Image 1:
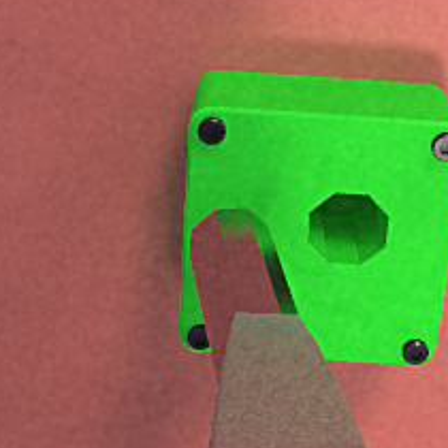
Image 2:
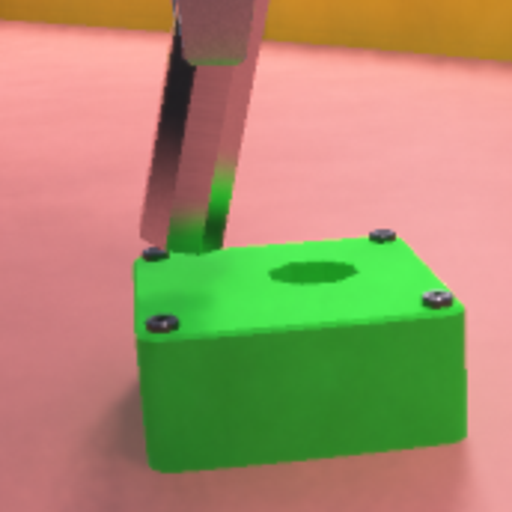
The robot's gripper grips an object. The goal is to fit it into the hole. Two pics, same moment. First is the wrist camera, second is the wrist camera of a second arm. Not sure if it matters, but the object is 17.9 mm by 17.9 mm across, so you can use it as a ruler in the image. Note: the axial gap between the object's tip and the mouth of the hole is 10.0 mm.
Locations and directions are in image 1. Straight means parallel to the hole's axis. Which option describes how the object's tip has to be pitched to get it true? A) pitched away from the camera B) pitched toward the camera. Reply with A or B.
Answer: A
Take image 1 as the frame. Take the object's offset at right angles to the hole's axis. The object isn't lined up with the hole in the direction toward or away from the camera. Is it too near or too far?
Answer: Too near
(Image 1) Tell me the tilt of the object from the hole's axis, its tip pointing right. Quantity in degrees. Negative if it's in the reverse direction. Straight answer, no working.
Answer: -11
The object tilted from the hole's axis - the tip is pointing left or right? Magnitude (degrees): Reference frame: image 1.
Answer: Left, 11°
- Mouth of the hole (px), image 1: (347, 230)
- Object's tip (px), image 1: (228, 240)
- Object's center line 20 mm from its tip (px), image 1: (244, 298)
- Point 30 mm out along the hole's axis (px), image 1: (359, 296)
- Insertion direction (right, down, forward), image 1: [0.03, -0.34, 0.94]
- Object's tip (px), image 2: (180, 237)
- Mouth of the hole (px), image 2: (313, 271)
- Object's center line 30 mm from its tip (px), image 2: (203, 104)
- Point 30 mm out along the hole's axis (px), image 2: (306, 136)
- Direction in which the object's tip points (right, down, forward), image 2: [-0.22, 0.93, 0.28]
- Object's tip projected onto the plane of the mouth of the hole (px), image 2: (183, 281)
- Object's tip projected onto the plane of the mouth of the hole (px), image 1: (229, 220)
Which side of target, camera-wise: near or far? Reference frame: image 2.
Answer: Near.
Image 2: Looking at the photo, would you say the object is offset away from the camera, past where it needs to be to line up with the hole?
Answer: No
